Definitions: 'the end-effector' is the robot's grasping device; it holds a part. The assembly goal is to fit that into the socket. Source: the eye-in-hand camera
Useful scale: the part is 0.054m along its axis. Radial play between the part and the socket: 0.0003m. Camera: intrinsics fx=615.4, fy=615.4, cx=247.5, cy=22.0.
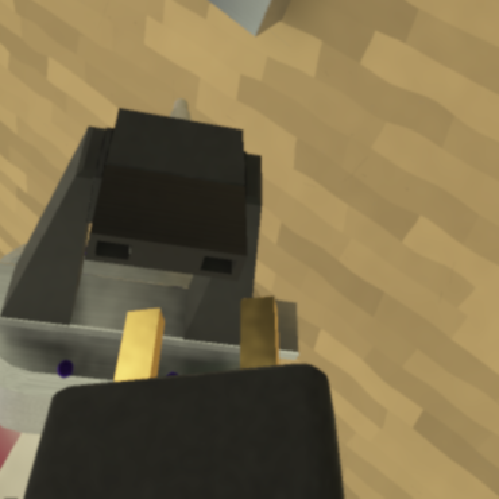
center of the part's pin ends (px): (202, 308)
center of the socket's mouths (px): (166, 258)
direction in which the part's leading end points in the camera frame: [0.00, -0.47, 0.88]
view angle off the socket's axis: 52.1 degrees
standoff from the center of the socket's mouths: 11 mm
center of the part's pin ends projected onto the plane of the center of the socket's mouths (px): (204, 259)

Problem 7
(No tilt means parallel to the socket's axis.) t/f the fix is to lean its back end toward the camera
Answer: false

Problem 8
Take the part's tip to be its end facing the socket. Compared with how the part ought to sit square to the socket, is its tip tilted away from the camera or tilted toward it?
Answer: Away from the camera

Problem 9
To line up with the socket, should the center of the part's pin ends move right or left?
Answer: left

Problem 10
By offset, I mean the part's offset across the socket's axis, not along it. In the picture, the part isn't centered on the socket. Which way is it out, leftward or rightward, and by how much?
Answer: Rightward, 8 mm

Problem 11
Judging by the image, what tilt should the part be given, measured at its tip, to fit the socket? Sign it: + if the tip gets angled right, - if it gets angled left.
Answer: -2.3°

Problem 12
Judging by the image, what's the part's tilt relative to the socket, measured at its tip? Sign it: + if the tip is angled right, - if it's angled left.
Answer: 2.3°

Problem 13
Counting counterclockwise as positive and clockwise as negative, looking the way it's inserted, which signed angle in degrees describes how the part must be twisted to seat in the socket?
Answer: -23.9°

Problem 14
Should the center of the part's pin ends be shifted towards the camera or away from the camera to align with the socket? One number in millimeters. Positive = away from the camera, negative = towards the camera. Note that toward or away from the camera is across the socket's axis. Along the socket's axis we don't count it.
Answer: 0

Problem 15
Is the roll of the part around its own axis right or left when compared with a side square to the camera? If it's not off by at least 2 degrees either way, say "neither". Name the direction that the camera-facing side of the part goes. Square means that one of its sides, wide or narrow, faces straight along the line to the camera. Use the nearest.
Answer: left
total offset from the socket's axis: 8 mm
